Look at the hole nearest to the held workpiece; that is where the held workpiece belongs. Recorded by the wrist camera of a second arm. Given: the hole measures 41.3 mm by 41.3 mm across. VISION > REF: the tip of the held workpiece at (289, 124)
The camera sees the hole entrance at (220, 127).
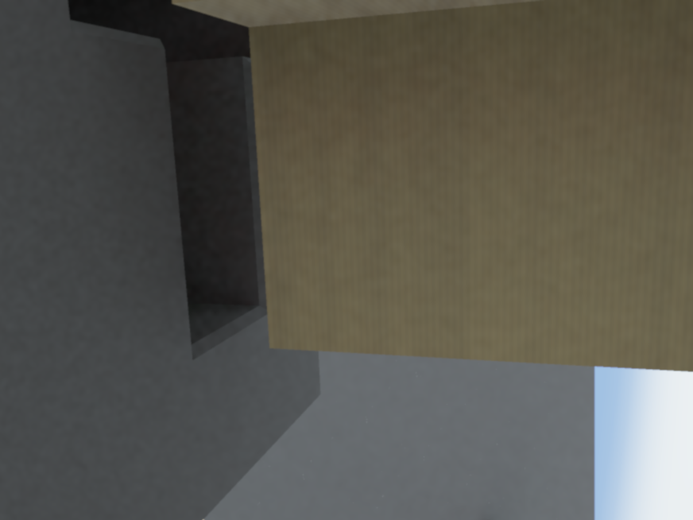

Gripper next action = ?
It's lined up and straight, so push it straight in.
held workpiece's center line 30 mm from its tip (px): (618, 109)
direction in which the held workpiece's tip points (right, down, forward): [-0.95, -0.03, 0.30]
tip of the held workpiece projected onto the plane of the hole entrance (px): (219, 127)
